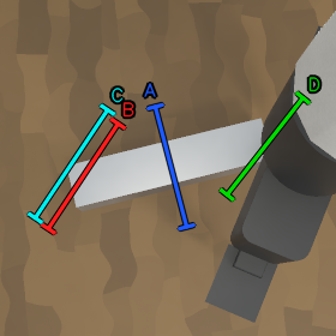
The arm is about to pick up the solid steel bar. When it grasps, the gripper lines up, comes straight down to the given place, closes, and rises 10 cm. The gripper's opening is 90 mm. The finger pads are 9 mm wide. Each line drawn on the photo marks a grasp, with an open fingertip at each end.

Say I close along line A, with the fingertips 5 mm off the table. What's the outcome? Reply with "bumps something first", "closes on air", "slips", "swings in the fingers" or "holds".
holds
